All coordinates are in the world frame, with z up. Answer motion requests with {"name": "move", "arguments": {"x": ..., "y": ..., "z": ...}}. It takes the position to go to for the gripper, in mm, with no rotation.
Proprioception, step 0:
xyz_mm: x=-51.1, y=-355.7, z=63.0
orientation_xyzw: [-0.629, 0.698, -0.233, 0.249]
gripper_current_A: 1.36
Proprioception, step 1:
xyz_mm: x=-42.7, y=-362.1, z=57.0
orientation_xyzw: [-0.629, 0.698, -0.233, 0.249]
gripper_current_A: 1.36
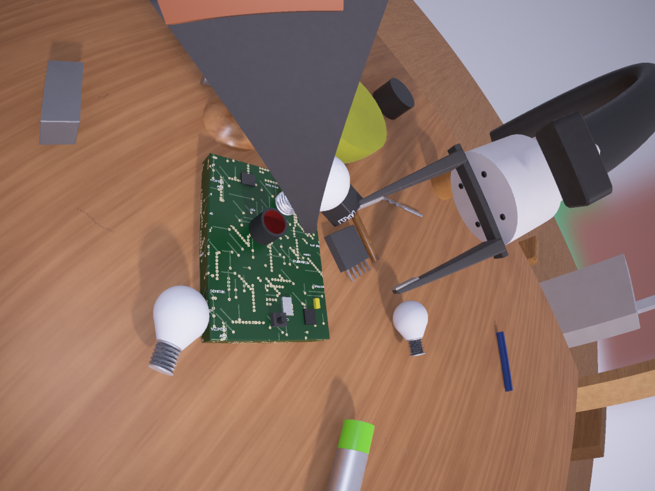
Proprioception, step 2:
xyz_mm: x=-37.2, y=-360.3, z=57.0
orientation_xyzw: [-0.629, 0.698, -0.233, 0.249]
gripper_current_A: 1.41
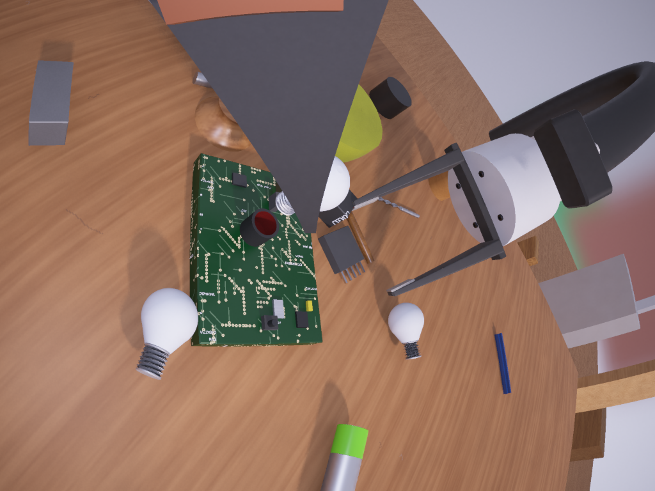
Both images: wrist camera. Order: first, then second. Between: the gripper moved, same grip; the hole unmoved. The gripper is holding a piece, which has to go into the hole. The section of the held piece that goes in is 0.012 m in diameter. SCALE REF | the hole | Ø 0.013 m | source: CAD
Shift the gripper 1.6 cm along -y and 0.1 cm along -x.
{"name": "move", "arguments": {"x": -38.2, "y": -376.3, "z": 57.0}}
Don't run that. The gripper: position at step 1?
x=-42.7, y=-362.1, z=57.0
